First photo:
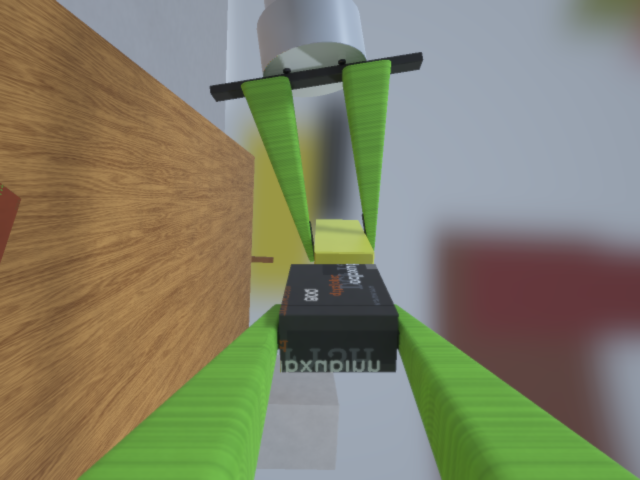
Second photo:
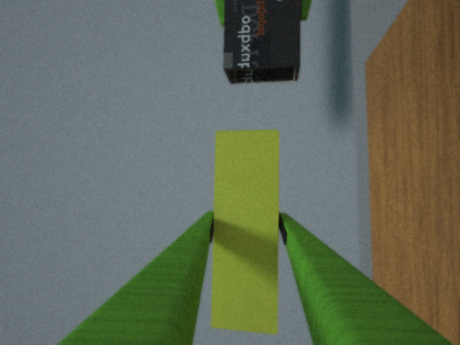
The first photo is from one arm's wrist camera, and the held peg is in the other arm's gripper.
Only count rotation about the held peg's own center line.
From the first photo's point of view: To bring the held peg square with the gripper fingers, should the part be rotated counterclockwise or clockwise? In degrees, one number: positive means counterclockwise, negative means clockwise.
9
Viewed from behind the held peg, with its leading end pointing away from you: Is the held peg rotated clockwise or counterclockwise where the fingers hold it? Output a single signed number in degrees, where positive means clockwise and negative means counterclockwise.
-9
